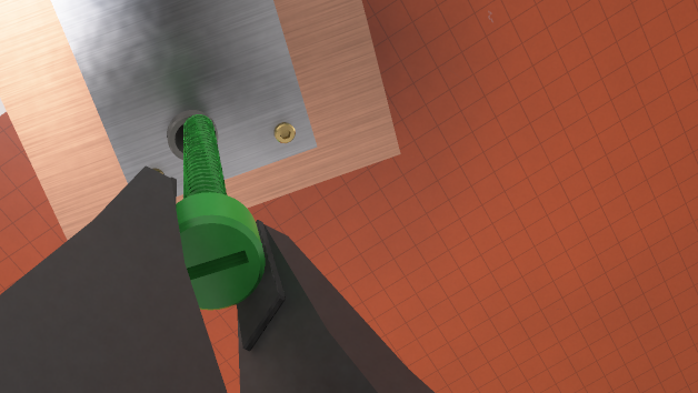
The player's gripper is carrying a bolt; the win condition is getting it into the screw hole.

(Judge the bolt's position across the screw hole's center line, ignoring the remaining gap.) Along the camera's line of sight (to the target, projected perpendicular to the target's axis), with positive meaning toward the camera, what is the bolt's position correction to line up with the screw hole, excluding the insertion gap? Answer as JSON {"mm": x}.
{"mm": -2}

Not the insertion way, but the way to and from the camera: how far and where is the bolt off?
2 mm too close to the camera

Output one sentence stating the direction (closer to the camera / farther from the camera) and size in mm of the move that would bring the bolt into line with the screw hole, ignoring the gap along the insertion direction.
Move it 2 mm farther from the camera.

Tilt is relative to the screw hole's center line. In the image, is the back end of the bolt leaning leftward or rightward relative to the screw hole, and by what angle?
Leftward, 3.7°

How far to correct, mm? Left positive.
2 mm

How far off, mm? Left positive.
-2 mm

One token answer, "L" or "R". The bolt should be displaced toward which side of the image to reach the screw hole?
L
